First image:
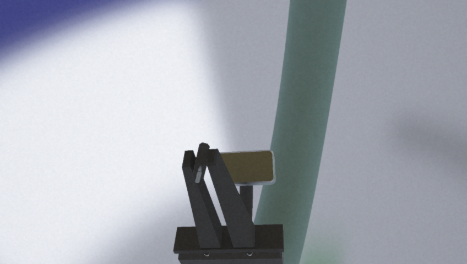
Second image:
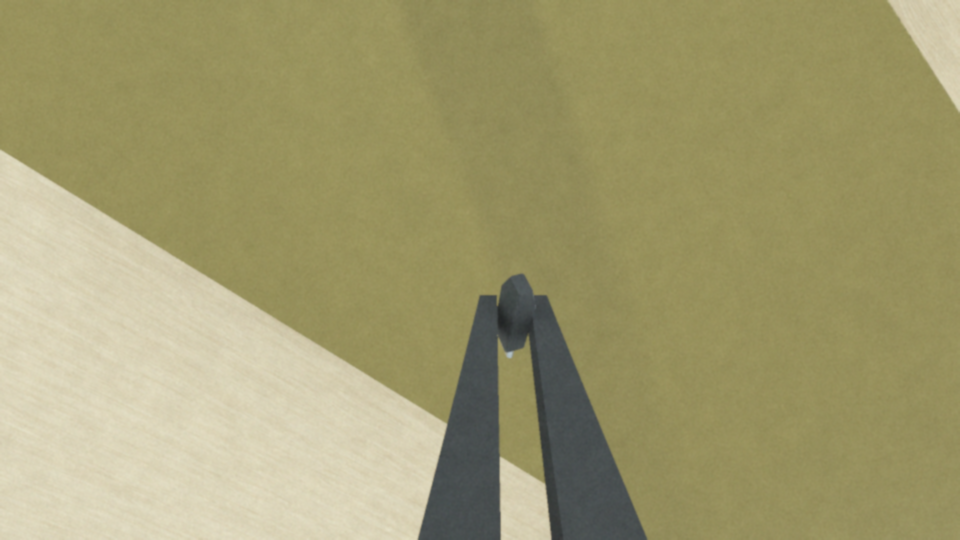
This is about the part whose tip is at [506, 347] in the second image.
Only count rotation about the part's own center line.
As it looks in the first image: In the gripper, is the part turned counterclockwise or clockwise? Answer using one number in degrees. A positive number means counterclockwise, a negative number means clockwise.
-21
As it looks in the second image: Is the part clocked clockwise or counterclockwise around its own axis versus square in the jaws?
counterclockwise
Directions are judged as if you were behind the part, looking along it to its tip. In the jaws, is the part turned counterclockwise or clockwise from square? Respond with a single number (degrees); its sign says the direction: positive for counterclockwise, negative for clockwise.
21
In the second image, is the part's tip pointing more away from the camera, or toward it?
away
